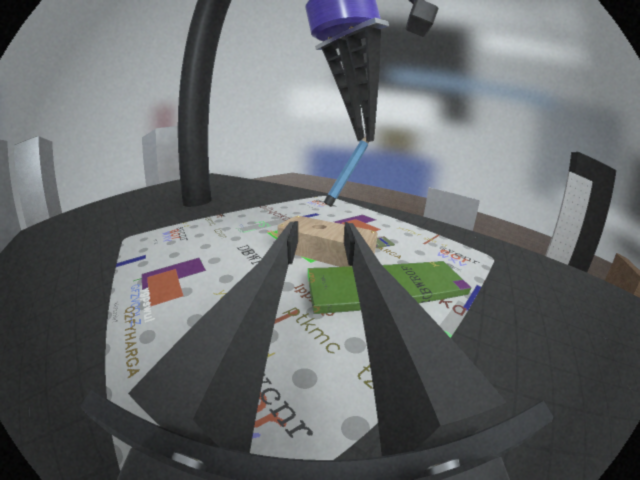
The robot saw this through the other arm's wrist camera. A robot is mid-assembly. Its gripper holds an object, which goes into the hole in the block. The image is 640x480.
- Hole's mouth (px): [319, 226]
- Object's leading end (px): [327, 204]
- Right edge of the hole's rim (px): [326, 226]
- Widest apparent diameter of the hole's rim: 14 px
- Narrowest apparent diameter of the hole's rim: 5 px
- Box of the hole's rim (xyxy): [312, 224, 326, 229]
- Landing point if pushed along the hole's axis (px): [326, 223]

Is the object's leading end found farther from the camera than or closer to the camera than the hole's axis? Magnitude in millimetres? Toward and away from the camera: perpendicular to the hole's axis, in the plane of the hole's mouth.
Can't tell exactly from this view: probably between 7.0 mm farther and 19.0 mm farther. I'd look again from closer, or from another side.

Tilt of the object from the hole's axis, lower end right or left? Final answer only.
Left

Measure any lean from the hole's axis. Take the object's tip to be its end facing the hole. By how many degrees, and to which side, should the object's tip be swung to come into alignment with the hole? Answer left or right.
28 degrees, right

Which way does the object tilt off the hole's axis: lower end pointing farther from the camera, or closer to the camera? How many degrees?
Closer, 19°

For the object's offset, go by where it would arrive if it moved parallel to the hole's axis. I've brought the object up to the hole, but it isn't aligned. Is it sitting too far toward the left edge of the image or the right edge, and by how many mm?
The right edge, 7.0 mm

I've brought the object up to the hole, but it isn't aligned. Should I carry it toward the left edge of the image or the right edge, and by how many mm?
The left edge, 7.0 mm
